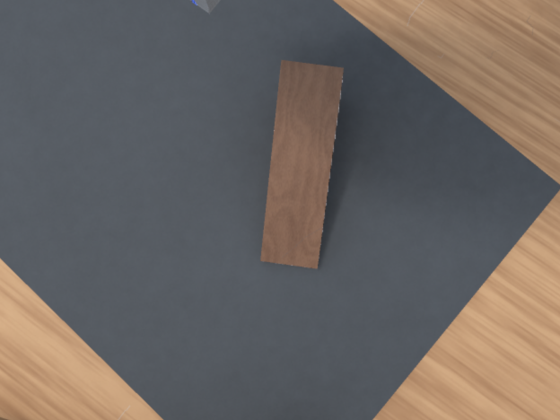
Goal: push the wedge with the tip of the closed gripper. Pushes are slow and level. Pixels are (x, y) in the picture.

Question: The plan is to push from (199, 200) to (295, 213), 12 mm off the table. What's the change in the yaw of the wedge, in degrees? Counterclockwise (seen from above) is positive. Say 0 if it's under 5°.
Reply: 27
